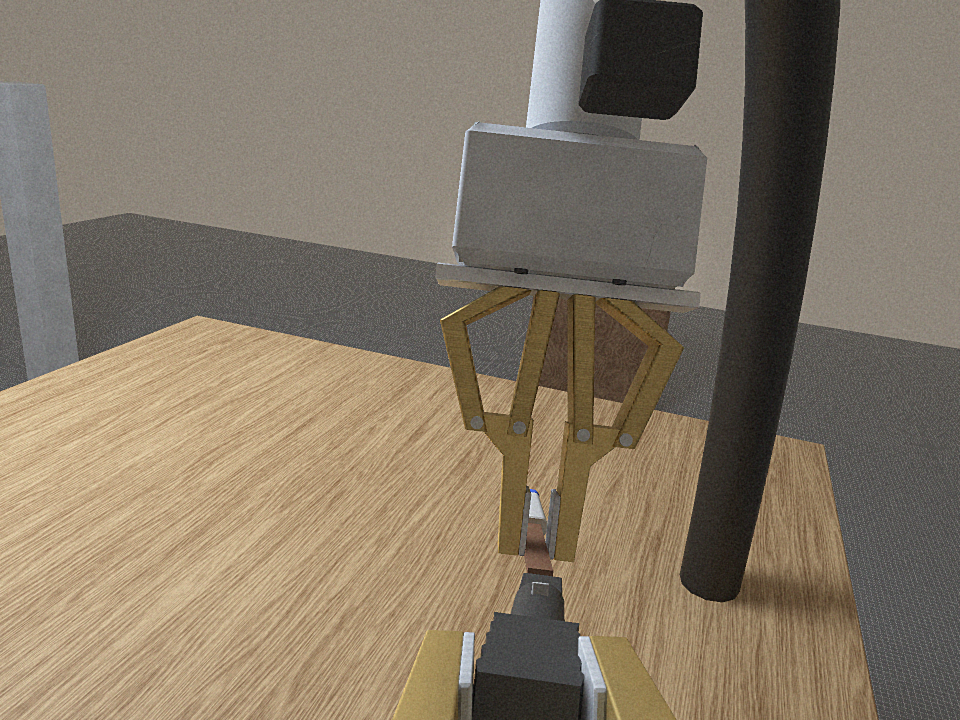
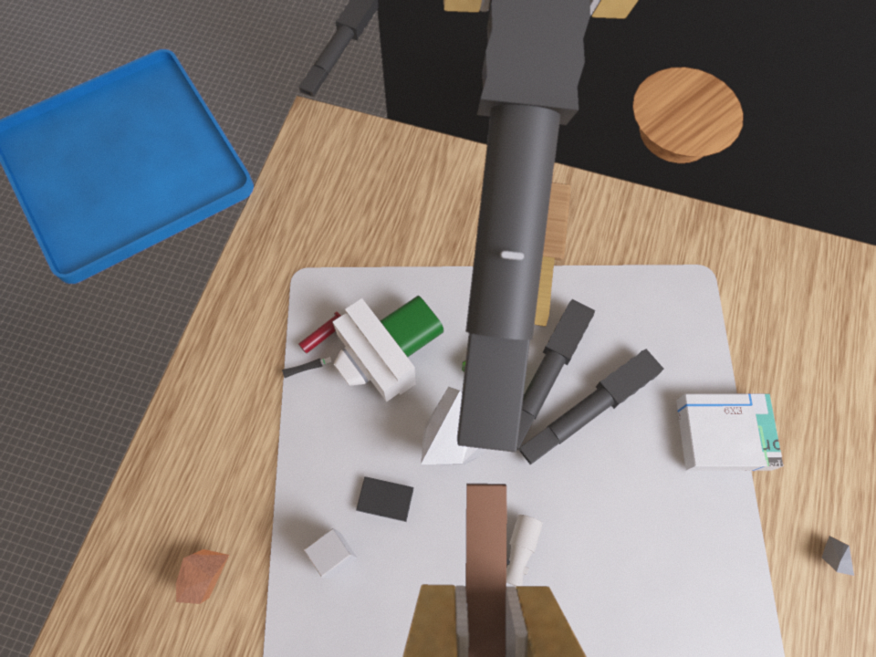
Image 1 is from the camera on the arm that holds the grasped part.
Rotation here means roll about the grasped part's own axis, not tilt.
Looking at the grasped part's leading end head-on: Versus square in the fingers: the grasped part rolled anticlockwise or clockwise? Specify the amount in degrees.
anticlockwise, 4°

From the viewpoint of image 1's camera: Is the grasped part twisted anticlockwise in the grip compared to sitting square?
no

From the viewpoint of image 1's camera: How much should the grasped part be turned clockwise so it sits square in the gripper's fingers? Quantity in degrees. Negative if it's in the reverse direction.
-4
